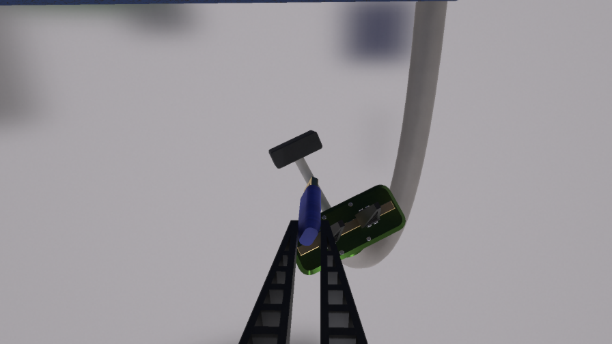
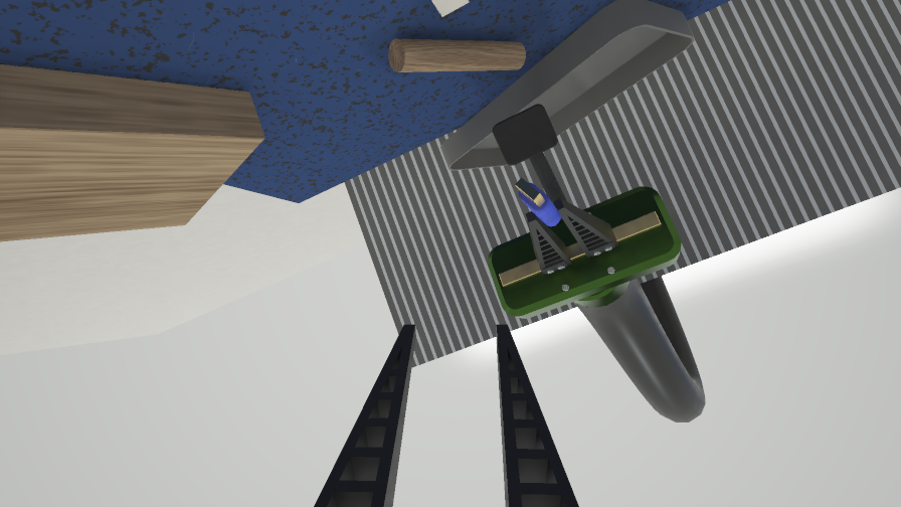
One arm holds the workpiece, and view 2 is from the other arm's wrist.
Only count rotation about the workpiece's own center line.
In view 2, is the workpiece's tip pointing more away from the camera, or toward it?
Toward
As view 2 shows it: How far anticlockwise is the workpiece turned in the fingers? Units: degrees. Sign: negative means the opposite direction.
26
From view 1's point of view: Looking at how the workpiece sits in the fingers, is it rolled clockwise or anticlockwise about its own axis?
Clockwise
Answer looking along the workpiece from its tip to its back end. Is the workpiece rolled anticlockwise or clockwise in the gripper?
Anticlockwise
